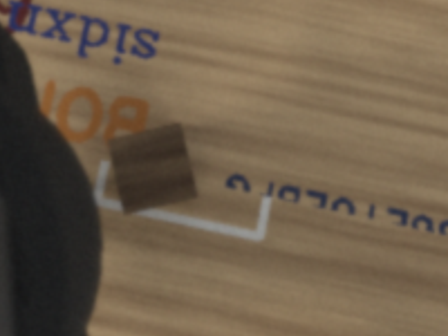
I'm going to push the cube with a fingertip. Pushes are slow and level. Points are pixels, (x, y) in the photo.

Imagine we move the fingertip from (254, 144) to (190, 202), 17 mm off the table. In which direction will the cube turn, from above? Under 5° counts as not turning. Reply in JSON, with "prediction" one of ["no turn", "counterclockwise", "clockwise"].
{"prediction": "clockwise"}
